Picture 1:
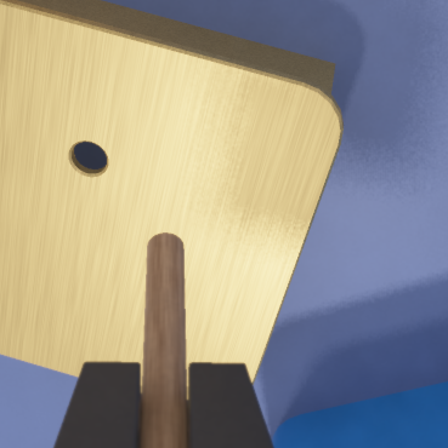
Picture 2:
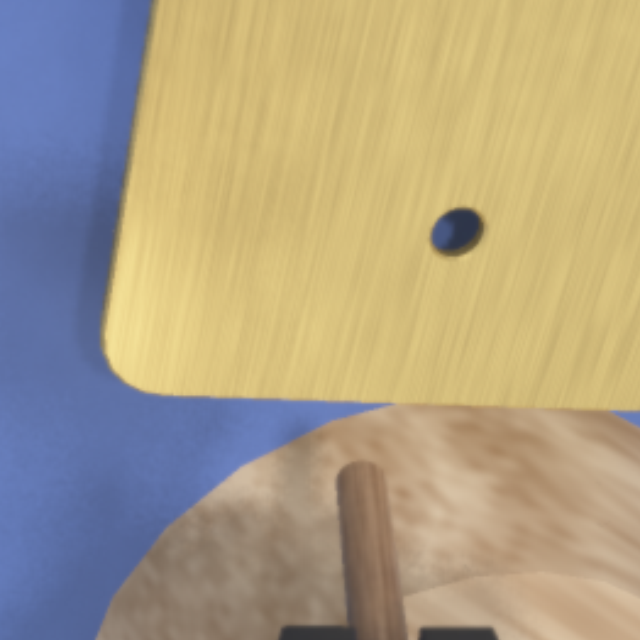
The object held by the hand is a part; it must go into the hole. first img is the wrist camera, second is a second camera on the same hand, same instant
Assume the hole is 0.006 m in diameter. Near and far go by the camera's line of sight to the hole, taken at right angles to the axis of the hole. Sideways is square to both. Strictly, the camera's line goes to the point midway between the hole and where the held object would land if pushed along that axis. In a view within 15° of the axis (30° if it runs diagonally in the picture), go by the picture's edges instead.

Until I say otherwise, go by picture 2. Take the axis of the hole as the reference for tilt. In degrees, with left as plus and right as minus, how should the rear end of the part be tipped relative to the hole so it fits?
-10°
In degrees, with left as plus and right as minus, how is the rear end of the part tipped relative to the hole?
+10°
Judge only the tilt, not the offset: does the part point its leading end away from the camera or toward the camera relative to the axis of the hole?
away
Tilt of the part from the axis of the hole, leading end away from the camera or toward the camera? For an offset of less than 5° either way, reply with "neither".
away
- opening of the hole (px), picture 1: (88, 159)
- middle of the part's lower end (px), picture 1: (165, 247)
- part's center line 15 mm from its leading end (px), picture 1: (164, 330)
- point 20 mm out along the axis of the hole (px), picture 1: (48, 229)
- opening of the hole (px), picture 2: (458, 234)
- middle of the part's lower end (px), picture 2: (361, 481)
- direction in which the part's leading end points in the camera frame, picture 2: [-0.01, -0.47, 0.88]
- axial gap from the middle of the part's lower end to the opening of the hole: 30.1 mm
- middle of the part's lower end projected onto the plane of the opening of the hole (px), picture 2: (285, 310)
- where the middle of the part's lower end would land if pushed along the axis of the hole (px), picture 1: (208, 132)
